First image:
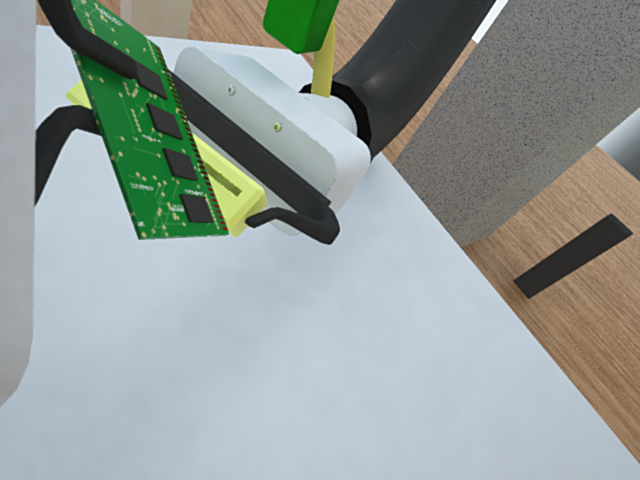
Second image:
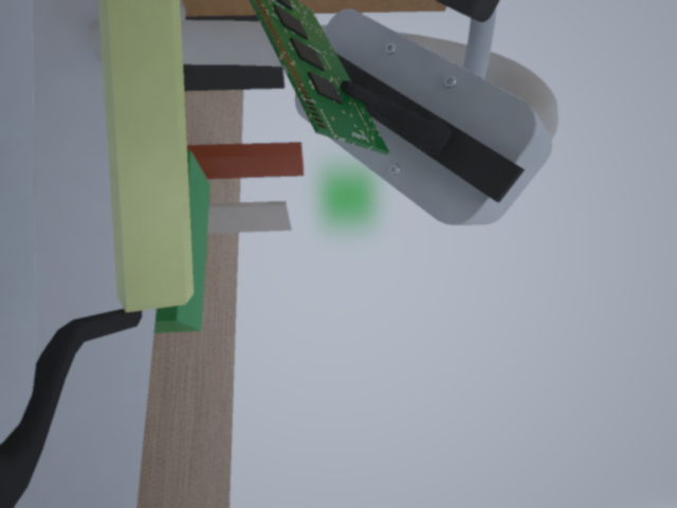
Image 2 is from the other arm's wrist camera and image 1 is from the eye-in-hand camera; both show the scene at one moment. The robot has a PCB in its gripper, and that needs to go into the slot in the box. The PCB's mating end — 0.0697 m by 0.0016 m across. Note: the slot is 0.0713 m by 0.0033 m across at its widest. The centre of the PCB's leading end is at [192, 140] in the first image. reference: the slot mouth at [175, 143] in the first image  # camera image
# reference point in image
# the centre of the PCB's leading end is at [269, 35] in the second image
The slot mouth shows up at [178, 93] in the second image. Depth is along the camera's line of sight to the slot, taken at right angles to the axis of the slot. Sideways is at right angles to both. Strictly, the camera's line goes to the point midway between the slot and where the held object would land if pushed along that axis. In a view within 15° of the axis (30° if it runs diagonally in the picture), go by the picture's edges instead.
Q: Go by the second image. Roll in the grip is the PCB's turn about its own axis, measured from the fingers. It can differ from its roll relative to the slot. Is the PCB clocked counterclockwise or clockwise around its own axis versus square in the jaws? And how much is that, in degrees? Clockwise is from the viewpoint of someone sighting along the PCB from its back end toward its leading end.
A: 23° counterclockwise
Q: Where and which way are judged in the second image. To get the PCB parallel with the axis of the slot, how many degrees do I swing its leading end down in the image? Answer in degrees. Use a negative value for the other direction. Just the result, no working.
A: 9
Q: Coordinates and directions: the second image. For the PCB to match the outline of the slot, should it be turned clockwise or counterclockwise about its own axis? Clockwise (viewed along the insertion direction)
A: counterclockwise
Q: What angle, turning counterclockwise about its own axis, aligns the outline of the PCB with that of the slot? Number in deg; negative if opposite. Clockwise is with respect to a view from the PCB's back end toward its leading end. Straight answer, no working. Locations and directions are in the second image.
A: 31
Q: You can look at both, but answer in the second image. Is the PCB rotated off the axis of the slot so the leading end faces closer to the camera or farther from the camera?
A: closer
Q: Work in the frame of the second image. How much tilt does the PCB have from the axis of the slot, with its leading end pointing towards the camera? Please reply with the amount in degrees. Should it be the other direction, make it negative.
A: 20
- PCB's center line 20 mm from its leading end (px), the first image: [155, 124]
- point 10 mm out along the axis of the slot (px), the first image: [167, 130]
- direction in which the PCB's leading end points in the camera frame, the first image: [0.23, -0.01, 0.97]
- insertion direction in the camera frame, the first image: [-0.03, 0.26, 0.96]
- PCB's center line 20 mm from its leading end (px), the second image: [310, 58]
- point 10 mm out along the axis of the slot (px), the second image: [216, 98]
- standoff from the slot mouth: 26.7 mm
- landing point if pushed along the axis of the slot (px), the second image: [173, 12]
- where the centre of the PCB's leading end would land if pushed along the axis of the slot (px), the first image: [210, 172]
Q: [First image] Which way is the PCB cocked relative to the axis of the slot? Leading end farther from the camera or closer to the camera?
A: farther
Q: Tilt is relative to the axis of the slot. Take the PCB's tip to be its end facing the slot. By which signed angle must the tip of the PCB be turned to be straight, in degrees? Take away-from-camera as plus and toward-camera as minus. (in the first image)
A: -5°
